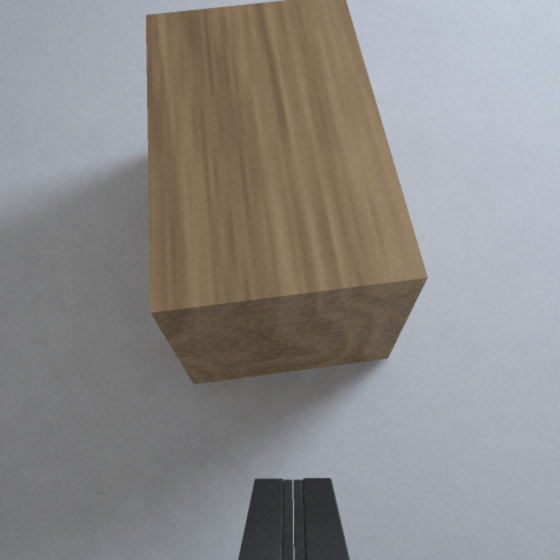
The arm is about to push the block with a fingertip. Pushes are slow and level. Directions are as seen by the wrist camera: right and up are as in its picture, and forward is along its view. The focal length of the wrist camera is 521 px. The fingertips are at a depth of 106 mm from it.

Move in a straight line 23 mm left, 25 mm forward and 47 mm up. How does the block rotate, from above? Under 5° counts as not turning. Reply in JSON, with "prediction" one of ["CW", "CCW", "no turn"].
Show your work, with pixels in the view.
The push goes from (293, 516) to (198, 283).
In the view, it goes mostly up.
The center of mass is at (268, 189). Projected to the push's height, it's at (267, 173).
The push's line passes left of the center of mass.
Pushing up, left of the center of mass, turns it clockwise.
Answer: {"prediction": "CW"}
